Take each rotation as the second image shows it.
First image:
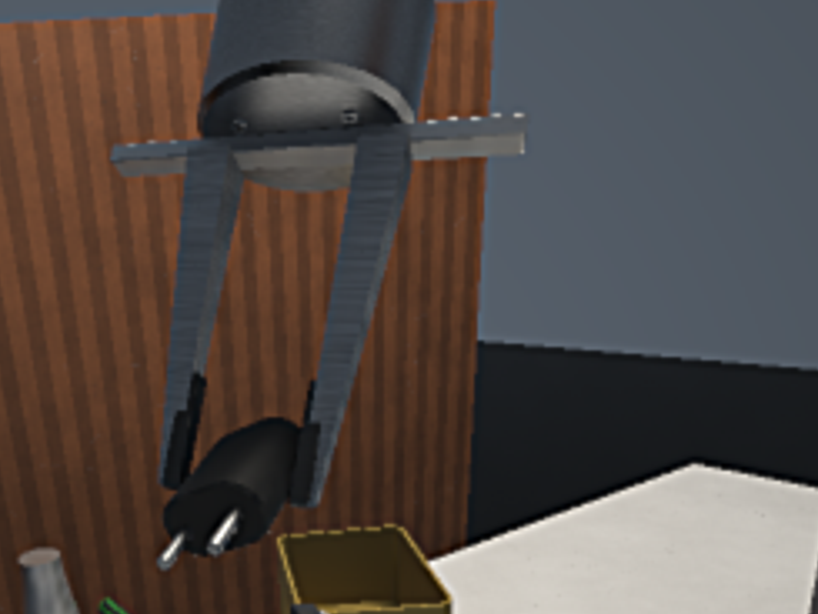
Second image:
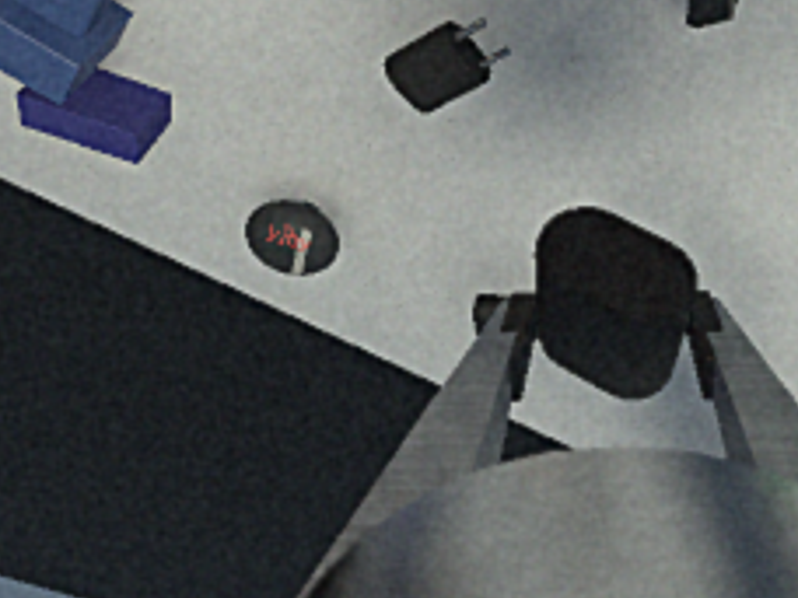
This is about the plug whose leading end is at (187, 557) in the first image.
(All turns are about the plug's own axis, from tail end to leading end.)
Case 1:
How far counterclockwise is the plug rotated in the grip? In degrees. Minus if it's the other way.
-30

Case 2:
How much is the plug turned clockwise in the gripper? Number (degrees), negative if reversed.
30
